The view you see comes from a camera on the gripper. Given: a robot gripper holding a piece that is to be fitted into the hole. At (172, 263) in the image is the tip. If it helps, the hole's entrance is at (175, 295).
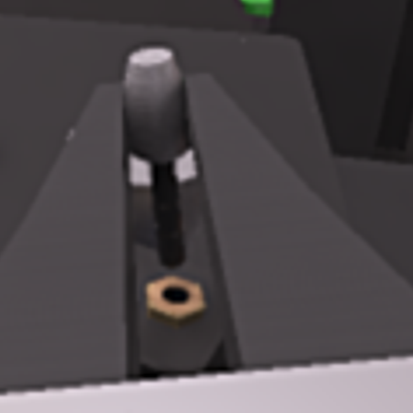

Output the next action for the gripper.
Tilt the piece's top 10.2° to the right and 3.1° nearer to the camera, pivoting on its tip. Move the piece 1 mm to the right and 6 mm nearer to the camera. Then push it straight in.
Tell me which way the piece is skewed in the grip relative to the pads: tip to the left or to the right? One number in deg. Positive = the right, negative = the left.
0.0
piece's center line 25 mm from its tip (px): (162, 169)
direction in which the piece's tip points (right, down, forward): [0.12, 0.90, 0.41]
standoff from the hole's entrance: 4 mm
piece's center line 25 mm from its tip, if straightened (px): (182, 172)
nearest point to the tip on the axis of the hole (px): (177, 280)
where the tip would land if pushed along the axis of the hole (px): (171, 277)
